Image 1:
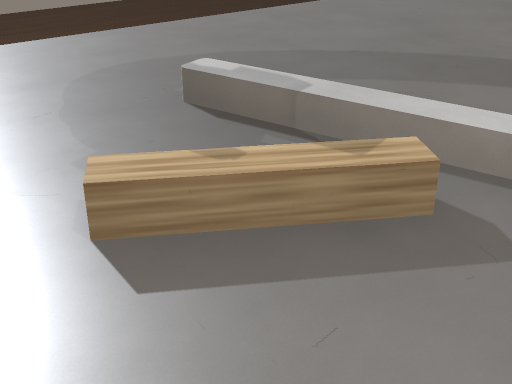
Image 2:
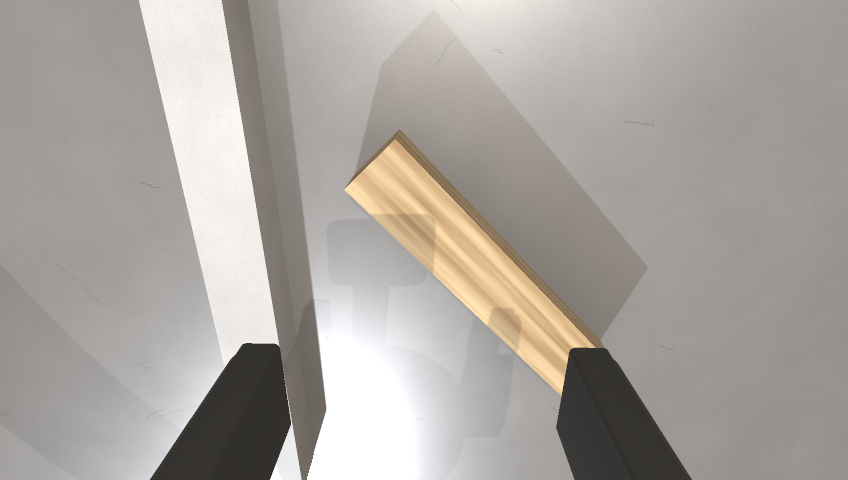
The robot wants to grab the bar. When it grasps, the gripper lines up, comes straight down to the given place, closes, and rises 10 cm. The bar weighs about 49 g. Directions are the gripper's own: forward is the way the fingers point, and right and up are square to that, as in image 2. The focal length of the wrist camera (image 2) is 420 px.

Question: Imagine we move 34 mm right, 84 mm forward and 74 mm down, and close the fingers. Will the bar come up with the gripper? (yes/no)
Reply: no

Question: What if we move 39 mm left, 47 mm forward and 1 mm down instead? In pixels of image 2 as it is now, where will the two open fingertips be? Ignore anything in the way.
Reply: (215, 288) and (405, 291)

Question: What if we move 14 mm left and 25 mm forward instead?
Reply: (265, 324) and (488, 327)

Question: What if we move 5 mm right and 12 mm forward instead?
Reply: (318, 354) and (566, 357)
